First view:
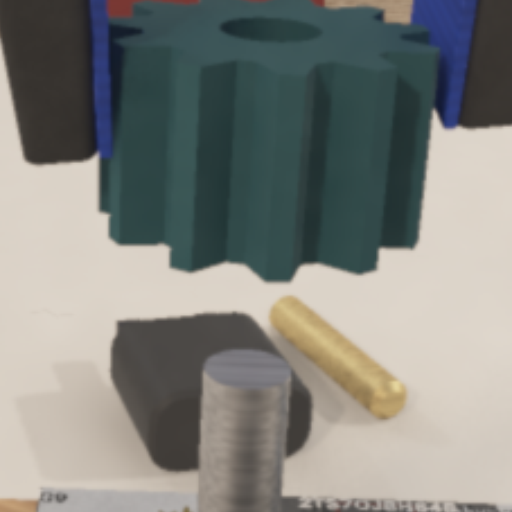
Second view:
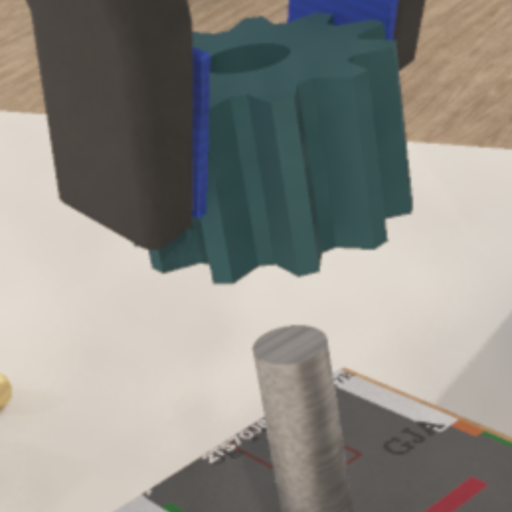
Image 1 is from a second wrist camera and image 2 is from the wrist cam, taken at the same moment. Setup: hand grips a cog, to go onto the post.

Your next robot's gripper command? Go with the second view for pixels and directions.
It's lined up and straight, so push it straight on.
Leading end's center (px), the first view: [258, 218]
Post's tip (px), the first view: [247, 368]
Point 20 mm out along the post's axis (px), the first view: [258, 184]
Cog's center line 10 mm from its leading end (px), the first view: [264, 120]
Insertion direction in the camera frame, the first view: [-0.03, 0.92, 0.39]
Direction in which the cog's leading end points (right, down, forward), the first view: [-0.04, 0.92, 0.39]
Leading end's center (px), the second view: [271, 217]
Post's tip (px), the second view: [289, 344]
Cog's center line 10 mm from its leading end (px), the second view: [257, 135]
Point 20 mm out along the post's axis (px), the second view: [264, 190]
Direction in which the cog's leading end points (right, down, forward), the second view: [0.18, 0.88, 0.43]
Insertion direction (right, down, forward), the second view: [0.18, 0.88, 0.43]
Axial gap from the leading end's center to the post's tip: 16.5 mm
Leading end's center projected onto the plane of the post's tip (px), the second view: [292, 344]
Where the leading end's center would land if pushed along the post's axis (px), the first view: [249, 370]
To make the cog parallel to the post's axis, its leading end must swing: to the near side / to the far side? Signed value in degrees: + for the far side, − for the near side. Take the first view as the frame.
0.1
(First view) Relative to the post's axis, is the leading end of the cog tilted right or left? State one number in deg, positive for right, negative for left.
-0.2
